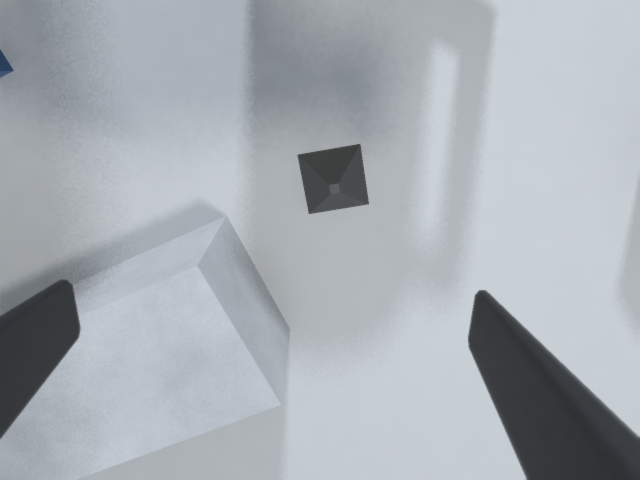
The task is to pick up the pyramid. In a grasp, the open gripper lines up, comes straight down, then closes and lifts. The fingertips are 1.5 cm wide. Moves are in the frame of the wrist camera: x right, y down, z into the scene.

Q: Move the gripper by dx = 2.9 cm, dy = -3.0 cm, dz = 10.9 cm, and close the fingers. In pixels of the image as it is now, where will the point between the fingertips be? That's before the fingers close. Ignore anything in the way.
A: [361, 211]

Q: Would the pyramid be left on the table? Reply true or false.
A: true

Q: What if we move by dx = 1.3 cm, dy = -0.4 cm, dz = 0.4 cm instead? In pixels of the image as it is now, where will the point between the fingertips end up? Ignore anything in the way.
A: [329, 294]

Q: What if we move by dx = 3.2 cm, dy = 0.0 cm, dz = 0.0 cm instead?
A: [415, 312]

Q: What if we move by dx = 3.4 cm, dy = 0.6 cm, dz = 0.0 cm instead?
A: [422, 338]

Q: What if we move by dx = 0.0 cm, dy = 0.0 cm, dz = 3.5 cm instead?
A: [285, 294]
